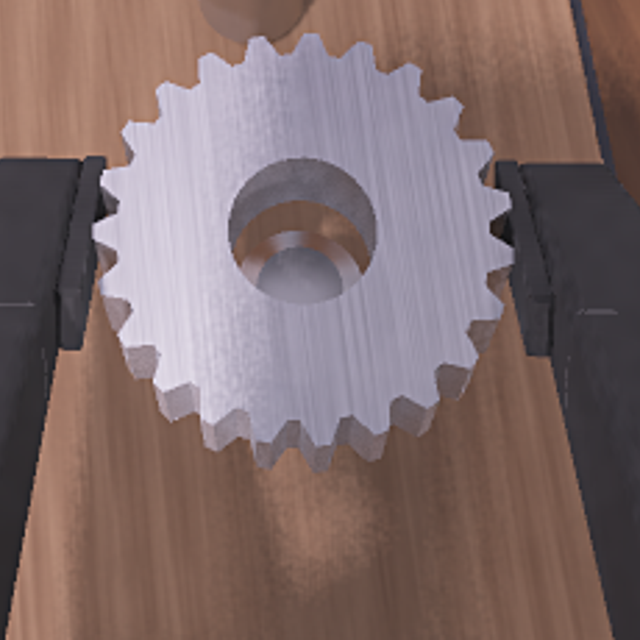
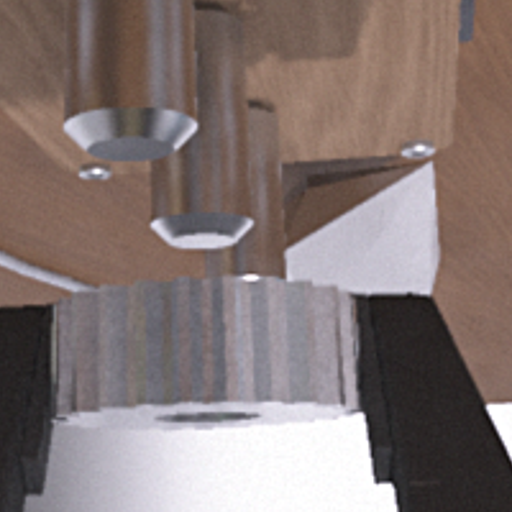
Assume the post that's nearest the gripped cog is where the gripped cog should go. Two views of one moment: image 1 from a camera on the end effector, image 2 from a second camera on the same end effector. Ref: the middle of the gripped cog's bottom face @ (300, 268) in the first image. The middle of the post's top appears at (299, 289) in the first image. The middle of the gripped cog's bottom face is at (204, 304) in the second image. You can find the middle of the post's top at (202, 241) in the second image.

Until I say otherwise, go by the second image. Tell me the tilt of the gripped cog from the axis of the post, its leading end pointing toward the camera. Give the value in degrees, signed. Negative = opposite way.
0
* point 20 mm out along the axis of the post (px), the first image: (302, 221)
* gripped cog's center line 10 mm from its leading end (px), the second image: (206, 404)
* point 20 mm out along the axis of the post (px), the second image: (208, 440)
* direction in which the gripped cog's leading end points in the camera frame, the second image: [-0.03, -0.92, 0.39]
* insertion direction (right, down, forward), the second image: [-0.03, -0.92, 0.39]
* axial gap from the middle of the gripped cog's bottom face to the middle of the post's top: 6.5 mm
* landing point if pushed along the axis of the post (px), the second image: (202, 241)
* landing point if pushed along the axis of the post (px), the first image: (299, 289)
